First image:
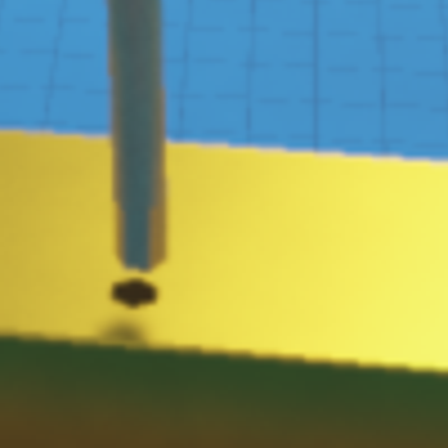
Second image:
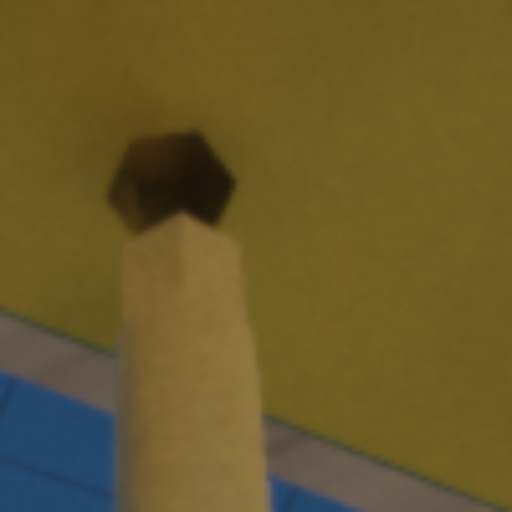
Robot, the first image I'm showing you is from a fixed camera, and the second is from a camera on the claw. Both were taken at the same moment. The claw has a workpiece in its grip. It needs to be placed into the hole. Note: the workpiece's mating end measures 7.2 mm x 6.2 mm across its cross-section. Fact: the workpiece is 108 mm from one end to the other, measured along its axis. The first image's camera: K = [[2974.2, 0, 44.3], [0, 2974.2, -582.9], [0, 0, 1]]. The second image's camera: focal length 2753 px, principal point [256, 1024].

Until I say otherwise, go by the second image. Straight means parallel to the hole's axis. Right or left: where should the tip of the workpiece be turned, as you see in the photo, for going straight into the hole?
left
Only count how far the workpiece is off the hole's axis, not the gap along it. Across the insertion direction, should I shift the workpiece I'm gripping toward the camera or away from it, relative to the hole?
I should shift it toward the camera.
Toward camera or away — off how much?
1.9 mm away from the camera.
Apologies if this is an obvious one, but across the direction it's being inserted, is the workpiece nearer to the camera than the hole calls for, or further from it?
further
